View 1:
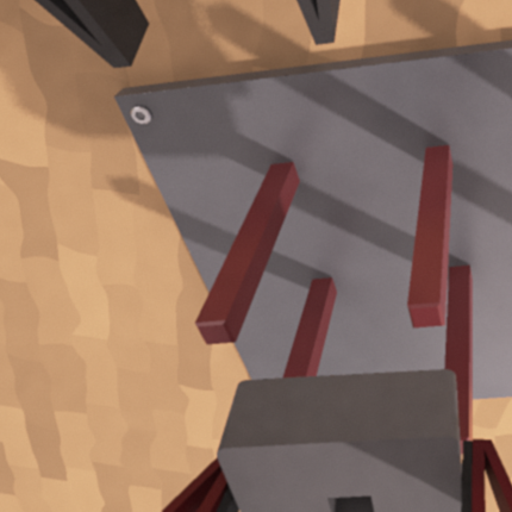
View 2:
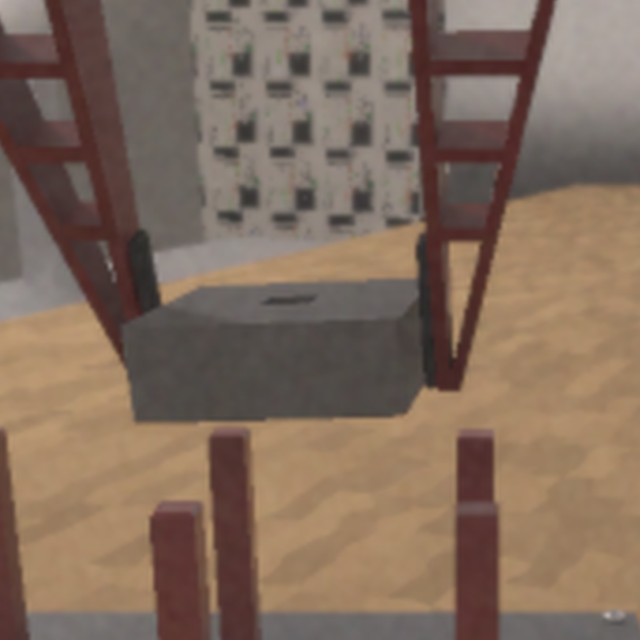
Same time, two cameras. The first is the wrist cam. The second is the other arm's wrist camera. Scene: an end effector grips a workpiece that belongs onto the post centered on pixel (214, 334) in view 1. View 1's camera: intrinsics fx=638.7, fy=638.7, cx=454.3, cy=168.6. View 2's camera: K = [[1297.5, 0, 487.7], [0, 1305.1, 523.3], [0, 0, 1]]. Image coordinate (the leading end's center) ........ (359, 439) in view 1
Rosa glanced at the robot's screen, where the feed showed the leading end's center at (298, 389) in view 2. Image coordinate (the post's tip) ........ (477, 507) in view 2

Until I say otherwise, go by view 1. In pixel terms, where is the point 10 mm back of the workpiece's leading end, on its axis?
(354, 489)

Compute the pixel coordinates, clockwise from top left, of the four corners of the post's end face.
(197, 326), (222, 324), (231, 342), (206, 344)

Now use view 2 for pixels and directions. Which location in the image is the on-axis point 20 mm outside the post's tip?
(477, 367)

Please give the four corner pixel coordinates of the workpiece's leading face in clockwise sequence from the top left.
(129, 425), (209, 367), (440, 359), (406, 417)

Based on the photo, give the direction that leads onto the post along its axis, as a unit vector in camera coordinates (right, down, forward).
[-0.01, 0.95, 0.32]

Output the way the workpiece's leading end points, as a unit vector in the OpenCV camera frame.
[0.05, 0.95, 0.32]

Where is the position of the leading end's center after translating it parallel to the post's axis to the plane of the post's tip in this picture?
(301, 470)

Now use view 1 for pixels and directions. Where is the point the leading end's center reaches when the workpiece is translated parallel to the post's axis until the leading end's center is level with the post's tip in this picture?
(368, 384)

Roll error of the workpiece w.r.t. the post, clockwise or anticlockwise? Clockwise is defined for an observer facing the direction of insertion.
clockwise

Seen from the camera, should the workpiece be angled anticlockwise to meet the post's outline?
Yes

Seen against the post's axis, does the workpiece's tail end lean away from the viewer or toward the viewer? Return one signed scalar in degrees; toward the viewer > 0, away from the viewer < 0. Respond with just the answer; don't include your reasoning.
+1

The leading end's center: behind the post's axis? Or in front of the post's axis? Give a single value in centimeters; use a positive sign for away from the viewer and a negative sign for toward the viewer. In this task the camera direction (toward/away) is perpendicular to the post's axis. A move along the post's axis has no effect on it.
+0.44

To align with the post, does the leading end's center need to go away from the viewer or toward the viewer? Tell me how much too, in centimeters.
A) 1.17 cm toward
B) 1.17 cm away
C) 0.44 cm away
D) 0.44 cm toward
D

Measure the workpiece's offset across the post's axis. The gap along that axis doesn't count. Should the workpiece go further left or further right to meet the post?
left

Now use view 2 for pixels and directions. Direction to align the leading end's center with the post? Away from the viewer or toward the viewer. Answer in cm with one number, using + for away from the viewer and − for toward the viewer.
-2.02

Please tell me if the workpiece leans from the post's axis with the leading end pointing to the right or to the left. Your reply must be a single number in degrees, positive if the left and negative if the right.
-3
